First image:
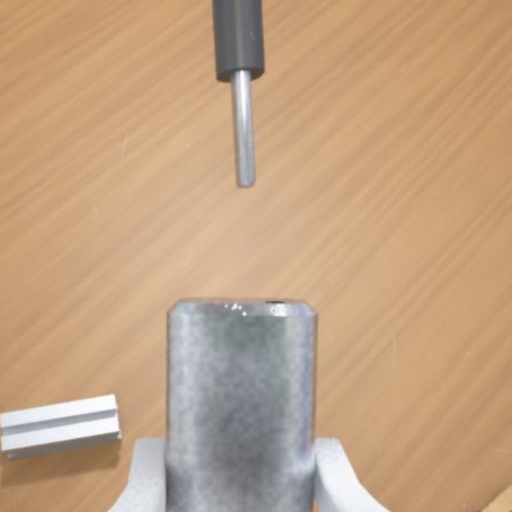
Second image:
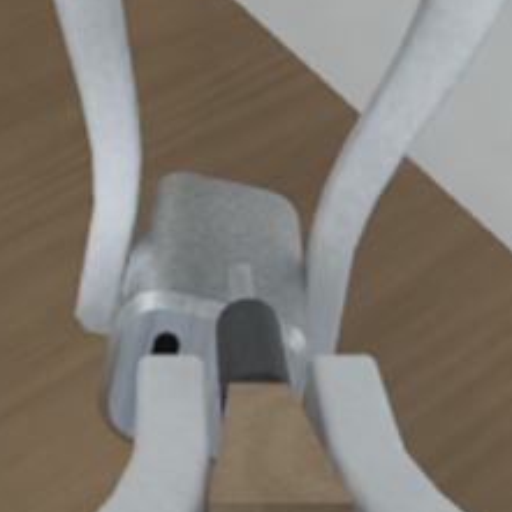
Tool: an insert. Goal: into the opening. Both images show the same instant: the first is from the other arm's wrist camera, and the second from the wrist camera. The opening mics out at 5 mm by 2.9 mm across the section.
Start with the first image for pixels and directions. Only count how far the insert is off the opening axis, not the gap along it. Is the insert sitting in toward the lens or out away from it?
in
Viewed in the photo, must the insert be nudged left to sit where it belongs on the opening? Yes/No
No
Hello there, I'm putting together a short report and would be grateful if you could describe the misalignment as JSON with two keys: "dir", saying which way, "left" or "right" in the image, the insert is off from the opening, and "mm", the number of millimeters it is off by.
{"dir": "left", "mm": 4.7}
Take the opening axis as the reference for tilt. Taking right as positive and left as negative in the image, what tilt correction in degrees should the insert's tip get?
-3.8°
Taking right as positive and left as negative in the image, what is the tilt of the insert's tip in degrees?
3.8°
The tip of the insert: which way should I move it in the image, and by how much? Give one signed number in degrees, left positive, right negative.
3.8°
